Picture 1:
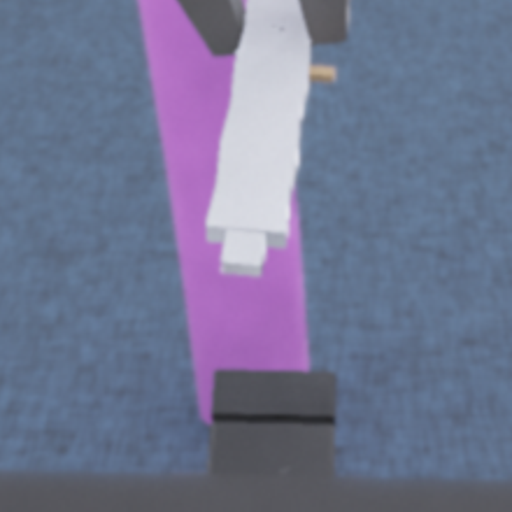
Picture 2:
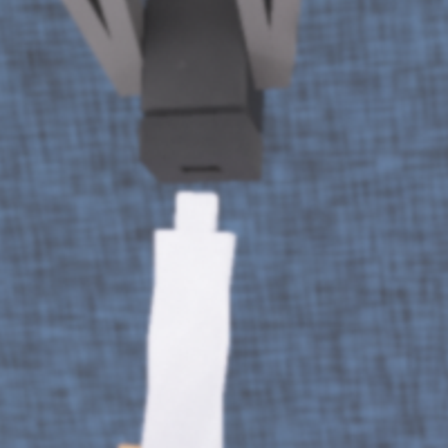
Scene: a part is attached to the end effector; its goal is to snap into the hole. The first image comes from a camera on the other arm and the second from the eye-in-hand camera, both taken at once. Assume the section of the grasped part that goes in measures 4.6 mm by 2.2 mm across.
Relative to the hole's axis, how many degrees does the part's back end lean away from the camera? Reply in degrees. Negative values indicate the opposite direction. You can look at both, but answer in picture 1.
8
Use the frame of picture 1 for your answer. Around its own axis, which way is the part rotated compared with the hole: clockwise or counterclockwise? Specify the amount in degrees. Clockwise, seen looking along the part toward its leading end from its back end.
Hard to tell from this view: somewhere between 8° clockwise and 20° counterclockwise. I'd look again from closer, or from another side.
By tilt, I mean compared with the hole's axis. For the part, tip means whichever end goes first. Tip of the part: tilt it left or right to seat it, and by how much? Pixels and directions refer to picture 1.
Right by 4°
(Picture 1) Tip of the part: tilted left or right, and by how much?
Left by 4°
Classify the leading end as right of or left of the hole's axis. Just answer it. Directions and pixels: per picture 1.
Left
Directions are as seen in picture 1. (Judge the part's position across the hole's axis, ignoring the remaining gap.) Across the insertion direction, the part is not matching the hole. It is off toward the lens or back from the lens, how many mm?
Toward the lens, 16.1 mm.
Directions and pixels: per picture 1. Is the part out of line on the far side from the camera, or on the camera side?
On the camera side, 16.1 mm.
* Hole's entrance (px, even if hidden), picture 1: (276,391)
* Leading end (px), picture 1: (241,269)
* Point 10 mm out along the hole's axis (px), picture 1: (279,320)
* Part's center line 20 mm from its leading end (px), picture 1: (261,142)
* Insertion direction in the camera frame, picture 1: [-0.01, 0.90, -0.44]
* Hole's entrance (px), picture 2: (201,170)
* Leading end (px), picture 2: (197,194)
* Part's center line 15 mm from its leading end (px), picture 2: (190,314)
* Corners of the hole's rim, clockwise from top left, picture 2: (180,167), (217,166), (222,172), (185,173)
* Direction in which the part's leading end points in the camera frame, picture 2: [0.06, -1.00, 0.00]
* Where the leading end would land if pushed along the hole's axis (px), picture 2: (199,131)
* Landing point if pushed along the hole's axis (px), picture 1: (238,331)
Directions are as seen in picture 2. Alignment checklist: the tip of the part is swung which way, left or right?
right
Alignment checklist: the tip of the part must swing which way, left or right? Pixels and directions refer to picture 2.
left
